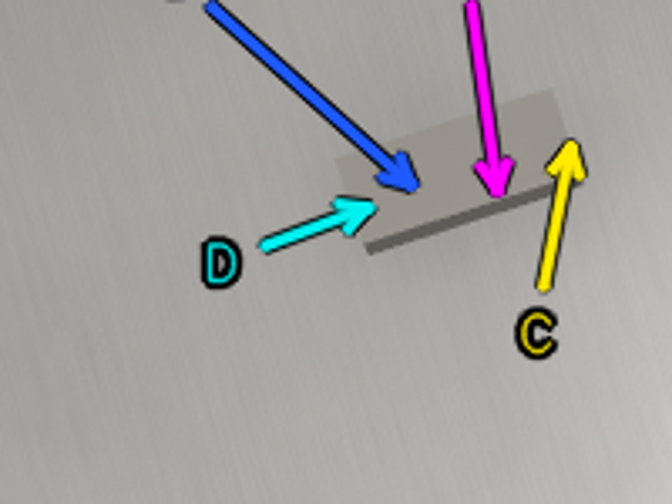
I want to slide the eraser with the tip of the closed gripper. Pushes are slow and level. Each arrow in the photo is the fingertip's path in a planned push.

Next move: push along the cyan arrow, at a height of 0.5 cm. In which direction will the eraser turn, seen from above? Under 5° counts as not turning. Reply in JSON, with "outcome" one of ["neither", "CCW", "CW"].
{"outcome": "neither"}
